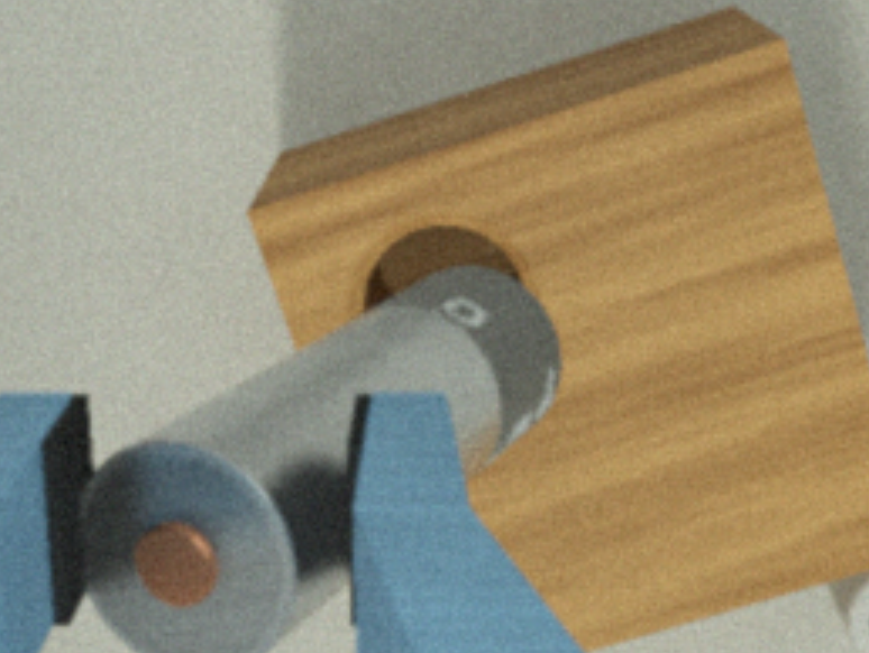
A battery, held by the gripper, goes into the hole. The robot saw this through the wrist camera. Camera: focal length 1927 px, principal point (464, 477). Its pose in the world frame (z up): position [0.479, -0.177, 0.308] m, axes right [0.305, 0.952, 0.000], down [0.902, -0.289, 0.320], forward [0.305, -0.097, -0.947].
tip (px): (476, 354)
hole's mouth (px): (444, 308)
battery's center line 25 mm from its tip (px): (391, 414)
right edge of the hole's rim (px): (525, 308)
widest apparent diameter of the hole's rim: 163 px
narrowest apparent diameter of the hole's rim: 157 px
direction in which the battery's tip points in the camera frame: [0.36, -0.30, 0.88]
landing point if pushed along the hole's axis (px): (474, 272)
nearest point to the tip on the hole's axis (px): (440, 396)

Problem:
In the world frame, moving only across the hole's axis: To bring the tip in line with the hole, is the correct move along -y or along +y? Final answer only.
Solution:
-y

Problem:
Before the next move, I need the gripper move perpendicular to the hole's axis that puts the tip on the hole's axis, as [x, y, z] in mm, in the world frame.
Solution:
[3.5, -5.4, 0.0]

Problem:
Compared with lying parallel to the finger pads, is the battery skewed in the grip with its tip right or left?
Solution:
right

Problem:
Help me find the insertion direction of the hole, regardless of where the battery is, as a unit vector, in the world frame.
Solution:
[0.00, 0.00, -1.00]

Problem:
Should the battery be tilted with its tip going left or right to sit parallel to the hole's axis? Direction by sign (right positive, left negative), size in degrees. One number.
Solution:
-20.8

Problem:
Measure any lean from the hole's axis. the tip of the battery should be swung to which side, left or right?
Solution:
left

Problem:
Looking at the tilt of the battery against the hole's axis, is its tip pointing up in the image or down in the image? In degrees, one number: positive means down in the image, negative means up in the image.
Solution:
-0.2

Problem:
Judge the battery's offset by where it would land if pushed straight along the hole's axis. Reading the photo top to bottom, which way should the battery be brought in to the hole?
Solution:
Toward the bottom

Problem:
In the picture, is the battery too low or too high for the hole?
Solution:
It's too high in the picture.

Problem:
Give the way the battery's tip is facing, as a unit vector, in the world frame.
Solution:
[0.11, 0.34, -0.93]

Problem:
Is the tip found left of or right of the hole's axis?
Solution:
right
